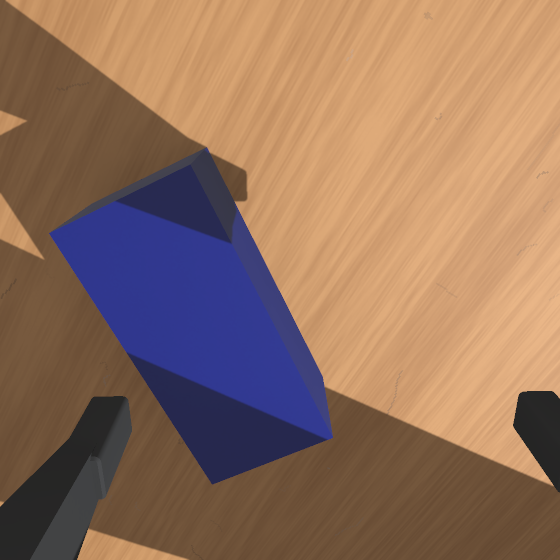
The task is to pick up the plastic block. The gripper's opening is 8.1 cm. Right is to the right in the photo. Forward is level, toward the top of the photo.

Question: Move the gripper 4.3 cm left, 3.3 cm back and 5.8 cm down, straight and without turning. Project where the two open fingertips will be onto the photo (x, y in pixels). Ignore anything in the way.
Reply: [57, 394] and [299, 391]

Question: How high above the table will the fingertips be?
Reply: 1.4 cm

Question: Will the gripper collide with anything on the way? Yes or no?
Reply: Yes

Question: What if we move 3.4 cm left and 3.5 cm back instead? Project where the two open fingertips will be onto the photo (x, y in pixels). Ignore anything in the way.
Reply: [0, 541] and [347, 536]
